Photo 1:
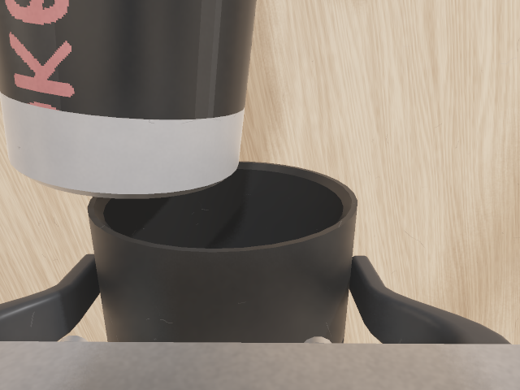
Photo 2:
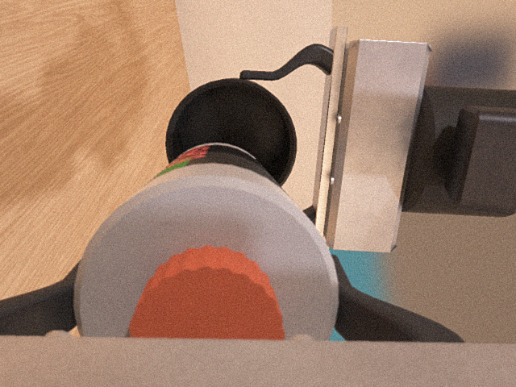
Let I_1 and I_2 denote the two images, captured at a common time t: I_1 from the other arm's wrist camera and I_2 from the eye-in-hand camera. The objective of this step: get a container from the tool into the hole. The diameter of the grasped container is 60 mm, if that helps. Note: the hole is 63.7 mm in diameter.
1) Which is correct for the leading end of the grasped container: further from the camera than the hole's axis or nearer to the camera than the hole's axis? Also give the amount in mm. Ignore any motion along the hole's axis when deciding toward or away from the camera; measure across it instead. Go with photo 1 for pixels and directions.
further, 12 mm
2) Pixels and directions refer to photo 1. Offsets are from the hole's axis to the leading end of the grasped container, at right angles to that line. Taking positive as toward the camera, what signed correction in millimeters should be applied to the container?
+12 mm
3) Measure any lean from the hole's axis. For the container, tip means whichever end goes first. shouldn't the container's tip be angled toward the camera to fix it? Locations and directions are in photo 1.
yes
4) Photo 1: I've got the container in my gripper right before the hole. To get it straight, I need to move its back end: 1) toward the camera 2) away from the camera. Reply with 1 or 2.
2
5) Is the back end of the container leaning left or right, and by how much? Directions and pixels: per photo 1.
Right, 6°
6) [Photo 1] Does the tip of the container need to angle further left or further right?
Further right
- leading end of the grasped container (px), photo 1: (133, 158)
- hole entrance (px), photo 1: (225, 192)
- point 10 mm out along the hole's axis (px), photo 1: (224, 156)
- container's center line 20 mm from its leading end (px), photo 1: (133, 87)
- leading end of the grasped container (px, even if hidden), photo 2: (216, 198)
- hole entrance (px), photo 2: (231, 147)
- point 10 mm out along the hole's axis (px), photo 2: (230, 151)
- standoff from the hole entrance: 8 mm
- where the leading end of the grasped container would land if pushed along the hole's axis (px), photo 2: (217, 194)
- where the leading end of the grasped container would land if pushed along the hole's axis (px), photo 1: (135, 184)
